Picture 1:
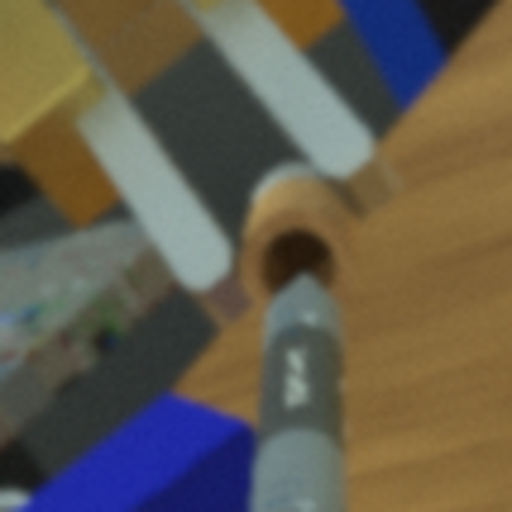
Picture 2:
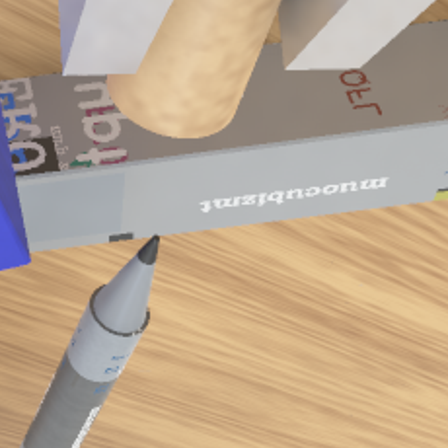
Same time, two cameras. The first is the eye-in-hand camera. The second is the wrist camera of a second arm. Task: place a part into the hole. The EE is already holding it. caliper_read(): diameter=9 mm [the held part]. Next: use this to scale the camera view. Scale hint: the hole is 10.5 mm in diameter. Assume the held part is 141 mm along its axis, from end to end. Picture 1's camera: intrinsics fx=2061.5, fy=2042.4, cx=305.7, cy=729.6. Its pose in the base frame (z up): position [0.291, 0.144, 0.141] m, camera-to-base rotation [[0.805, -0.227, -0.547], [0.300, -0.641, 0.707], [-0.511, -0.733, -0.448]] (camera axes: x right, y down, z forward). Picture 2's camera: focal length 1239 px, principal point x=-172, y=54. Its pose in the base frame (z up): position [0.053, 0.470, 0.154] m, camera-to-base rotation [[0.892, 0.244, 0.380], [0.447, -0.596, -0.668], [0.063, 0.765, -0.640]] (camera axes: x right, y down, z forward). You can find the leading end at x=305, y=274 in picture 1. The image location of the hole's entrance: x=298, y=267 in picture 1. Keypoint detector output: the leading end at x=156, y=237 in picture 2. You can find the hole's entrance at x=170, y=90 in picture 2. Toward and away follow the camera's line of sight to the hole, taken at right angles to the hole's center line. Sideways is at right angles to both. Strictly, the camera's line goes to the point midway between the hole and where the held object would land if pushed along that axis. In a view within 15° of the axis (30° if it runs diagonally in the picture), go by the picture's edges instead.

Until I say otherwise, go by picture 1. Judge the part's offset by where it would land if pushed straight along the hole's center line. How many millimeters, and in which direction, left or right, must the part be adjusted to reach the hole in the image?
1.6 mm, left
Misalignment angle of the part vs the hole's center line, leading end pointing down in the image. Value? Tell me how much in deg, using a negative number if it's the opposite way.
-5
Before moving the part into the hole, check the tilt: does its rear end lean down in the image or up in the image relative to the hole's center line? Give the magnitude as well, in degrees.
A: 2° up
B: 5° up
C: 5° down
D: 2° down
C
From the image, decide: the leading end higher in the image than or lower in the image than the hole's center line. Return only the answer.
higher
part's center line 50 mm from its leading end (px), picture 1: x=302, y=415
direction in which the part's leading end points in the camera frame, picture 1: [0.01, -0.49, 0.87]
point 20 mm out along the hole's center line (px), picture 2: x=134, y=195
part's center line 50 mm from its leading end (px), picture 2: x=70, y=406
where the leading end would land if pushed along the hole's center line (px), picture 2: x=206, y=108
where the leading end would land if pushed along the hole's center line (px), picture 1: x=309, y=234
